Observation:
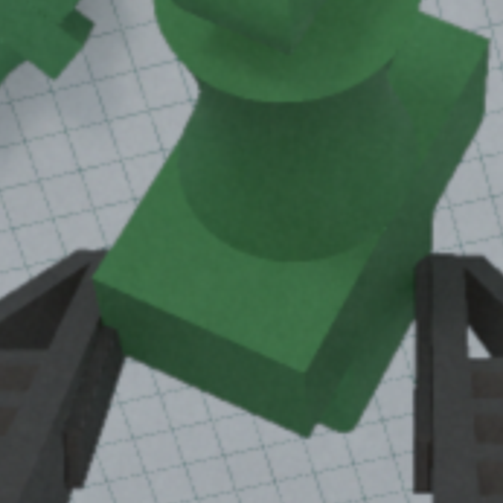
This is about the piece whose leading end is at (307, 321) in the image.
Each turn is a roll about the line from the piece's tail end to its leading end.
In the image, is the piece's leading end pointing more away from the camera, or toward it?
away
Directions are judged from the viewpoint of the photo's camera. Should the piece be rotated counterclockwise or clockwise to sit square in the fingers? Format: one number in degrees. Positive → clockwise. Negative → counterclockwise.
-25
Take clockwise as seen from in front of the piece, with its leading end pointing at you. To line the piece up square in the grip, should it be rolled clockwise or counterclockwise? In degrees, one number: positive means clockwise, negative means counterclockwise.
25
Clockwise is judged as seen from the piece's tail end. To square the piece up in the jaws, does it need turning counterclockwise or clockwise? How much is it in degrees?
counterclockwise, 25°
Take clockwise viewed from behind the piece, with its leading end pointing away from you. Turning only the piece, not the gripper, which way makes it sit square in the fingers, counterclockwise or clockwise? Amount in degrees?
counterclockwise, 25°
